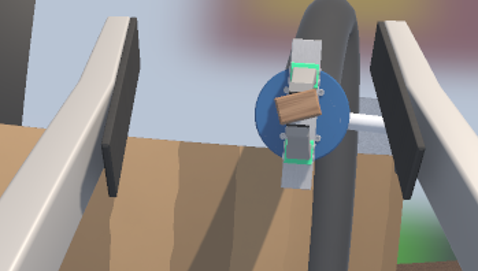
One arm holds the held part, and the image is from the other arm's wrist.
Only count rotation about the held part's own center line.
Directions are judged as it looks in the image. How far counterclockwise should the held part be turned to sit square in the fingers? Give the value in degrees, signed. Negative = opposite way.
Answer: -18

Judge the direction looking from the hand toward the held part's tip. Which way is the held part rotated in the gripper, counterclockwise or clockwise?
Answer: clockwise

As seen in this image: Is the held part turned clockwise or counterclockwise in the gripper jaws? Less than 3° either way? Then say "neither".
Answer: counterclockwise
